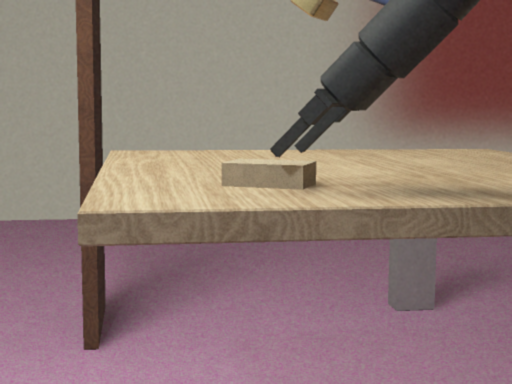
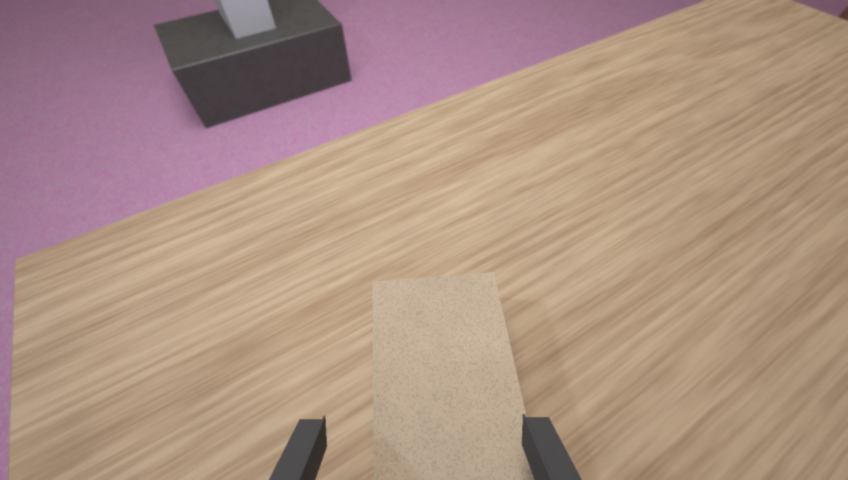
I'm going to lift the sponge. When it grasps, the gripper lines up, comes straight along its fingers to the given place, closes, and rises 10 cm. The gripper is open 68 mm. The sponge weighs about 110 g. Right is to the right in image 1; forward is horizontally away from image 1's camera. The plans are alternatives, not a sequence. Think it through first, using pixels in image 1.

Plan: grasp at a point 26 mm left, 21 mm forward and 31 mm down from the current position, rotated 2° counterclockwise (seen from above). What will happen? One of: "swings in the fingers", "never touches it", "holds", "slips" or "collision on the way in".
Open fingertips: (250, 181) and (272, 175)
Their height above the table: 7 mm
Way in: clear.
The fingers overlap it by 32 mm from their tips.
Width at the pads: 59 mm
Once gripped, the pads press on it head-on.
Weight: about 110 g
Center of mass: (269, 173)
The pads can hold that.
Answer: holds

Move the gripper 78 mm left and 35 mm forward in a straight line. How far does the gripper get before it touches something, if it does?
Path of the gripper's tip: (286, 151) to (215, 148)
Height above the table: 38 mm to 38 mm
Nothing is in the way.
Answer: All the way

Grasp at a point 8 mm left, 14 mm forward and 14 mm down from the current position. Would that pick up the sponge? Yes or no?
Open fingertips: (267, 165) and (289, 161)
Their height above the table: 24 mm
Way in: clear.
The fingers overlap it by 8 mm from their tips.
Width at the pads: 59 mm
Once gripped, the pads press on it about 5° from head-on.
Weight: about 110 g
Center of mass: (269, 173)
The pads can hold that.
Answer: Yes

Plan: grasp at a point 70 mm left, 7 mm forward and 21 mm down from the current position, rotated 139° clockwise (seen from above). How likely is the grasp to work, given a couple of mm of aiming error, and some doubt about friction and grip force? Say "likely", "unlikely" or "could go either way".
Open fingertips: (213, 167) and (231, 173)
Their height above the table: 17 mm
Way in: clear.
The fingers overlap it by 7 mm from their tips.
They only catch its edge, so the first finger pushes it aside.
Answer: unlikely

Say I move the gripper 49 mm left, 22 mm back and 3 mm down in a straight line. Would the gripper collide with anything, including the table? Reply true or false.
Path of the gripper's tip: (286, 151) to (240, 155)
Height above the table: 38 mm to 35 mm
Nothing is in the way.
Answer: false
